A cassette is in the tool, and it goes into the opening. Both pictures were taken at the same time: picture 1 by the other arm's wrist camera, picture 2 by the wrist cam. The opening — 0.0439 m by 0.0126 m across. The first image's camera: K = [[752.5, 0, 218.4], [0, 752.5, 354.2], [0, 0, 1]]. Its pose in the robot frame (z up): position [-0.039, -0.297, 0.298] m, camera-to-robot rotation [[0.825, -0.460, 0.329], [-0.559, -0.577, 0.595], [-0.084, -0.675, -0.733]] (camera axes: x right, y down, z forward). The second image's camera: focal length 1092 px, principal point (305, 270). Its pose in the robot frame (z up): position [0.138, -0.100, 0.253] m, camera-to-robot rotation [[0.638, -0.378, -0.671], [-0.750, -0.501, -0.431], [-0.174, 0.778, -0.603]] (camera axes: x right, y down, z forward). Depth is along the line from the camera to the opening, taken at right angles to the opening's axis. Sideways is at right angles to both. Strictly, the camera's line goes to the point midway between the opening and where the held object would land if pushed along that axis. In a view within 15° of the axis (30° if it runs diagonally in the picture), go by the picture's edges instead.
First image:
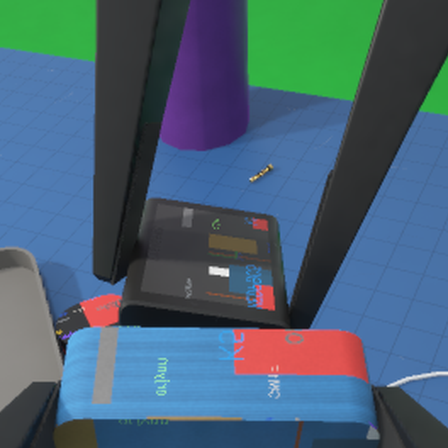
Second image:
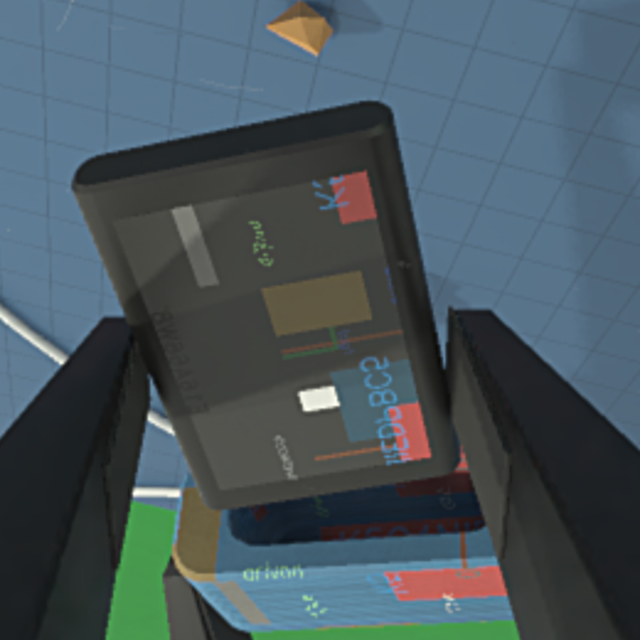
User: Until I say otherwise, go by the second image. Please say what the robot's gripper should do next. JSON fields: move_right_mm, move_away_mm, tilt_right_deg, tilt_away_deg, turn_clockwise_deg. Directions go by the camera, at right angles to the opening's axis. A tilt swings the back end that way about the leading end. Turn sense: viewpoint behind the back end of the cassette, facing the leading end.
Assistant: {"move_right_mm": 2.1, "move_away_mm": -1.1, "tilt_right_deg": -9, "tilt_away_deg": -13, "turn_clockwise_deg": 7}
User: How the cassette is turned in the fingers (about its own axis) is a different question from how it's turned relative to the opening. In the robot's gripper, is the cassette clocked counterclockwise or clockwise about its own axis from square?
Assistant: clockwise
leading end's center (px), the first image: (204, 327)
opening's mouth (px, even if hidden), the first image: (215, 360)
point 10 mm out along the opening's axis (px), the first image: (215, 326)
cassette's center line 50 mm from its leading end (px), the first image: (210, 232)
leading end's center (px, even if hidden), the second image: (330, 474)
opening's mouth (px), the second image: (361, 500)
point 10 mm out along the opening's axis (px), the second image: (345, 472)
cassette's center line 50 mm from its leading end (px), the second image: (247, 204)
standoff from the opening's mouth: 9 mm
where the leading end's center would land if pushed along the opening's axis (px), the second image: (346, 501)
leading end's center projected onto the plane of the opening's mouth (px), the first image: (204, 359)
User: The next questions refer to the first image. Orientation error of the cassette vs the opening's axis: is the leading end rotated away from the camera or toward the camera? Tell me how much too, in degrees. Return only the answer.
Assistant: toward, 15 degrees
